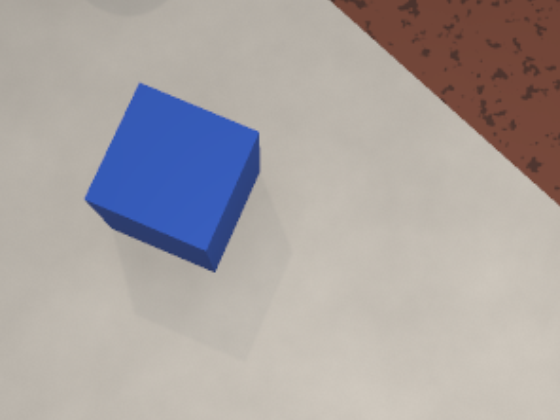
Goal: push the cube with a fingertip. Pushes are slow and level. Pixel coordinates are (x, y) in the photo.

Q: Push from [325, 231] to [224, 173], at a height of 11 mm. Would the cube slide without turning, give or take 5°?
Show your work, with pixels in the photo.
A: In the photo, it goes mostly left.
The center of mass is at [179, 184]. Projected to the push's height, it's at [184, 194].
The push's line passes above the center of mass.
Pushing left, above the center of mass, turns it counterclockwise.
Answer: No.
